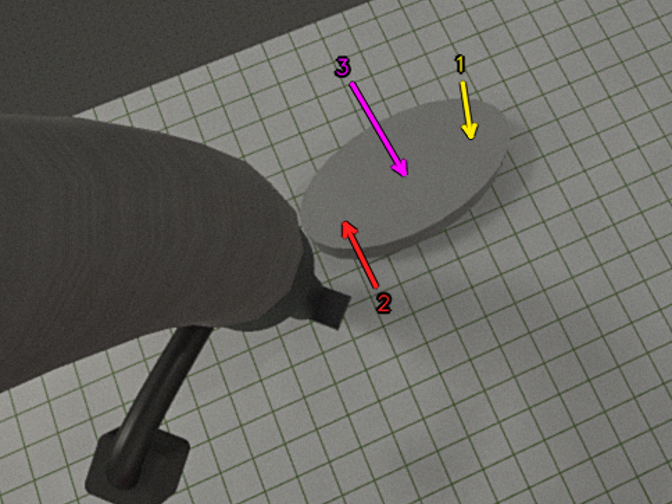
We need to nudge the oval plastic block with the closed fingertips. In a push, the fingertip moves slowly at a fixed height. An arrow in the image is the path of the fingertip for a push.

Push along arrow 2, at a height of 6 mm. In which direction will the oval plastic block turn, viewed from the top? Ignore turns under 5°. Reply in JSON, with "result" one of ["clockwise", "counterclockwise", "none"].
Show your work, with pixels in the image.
The push goes from [375, 286] to [345, 223].
In the image, it goes mostly up.
The center of mass is at [407, 179]. Projected to the push's height, it's at [407, 184].
The push's line passes left of the center of mass.
Pushing up, left of the center of mass, turns it clockwise.
Answer: {"result": "clockwise"}
